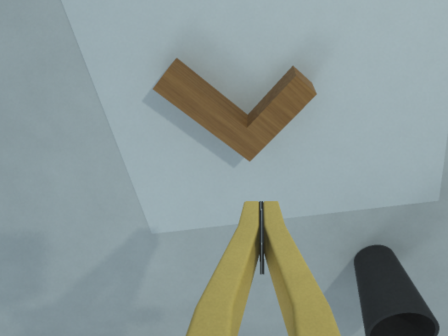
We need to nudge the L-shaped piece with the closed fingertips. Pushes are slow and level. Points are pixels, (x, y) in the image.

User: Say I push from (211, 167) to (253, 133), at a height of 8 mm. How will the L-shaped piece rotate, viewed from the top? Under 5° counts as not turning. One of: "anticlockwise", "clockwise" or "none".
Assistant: anticlockwise
